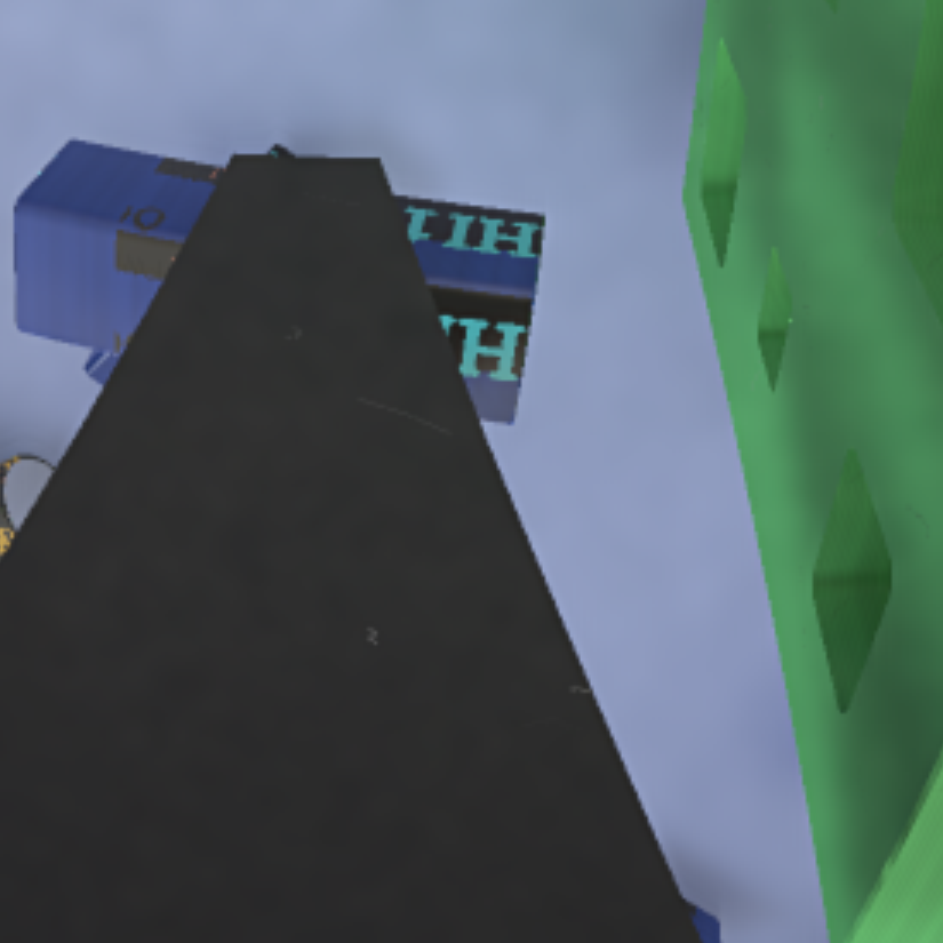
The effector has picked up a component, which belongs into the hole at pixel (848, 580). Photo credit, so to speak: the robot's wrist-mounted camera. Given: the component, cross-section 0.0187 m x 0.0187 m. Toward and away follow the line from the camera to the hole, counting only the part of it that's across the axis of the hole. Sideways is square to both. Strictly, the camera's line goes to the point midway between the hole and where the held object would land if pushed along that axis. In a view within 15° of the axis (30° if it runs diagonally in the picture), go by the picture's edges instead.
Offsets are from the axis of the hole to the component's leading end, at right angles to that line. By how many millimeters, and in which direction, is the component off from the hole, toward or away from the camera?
28.5 mm away from the camera

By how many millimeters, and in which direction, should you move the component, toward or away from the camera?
28.5 mm toward the camera

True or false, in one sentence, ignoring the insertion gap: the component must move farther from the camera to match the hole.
False, it must not move farther from the camera.

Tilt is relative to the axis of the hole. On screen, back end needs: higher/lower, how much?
Lower, 5°

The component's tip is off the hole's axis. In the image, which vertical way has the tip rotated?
Down

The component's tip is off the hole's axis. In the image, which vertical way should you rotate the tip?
Up

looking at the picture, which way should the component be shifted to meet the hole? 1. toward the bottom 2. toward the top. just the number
1

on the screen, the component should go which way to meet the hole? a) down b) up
a

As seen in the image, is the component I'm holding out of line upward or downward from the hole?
upward

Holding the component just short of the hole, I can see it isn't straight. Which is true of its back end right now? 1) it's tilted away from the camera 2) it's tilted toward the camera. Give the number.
1
